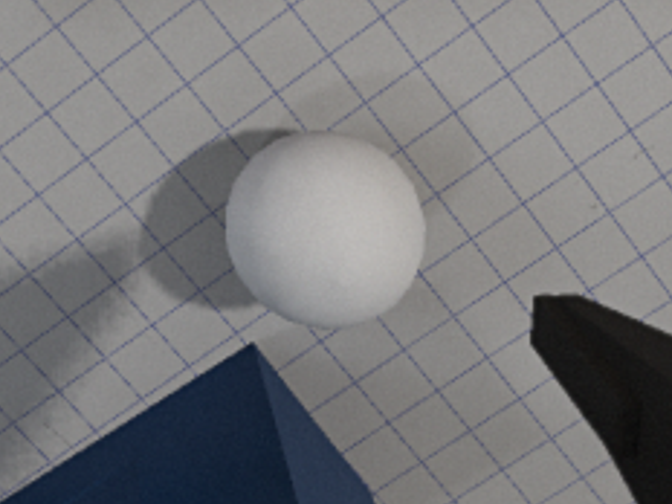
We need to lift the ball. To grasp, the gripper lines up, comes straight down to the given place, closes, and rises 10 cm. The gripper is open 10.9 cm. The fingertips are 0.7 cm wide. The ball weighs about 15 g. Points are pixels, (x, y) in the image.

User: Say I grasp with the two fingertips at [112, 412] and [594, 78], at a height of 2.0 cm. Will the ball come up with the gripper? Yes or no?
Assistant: Yes
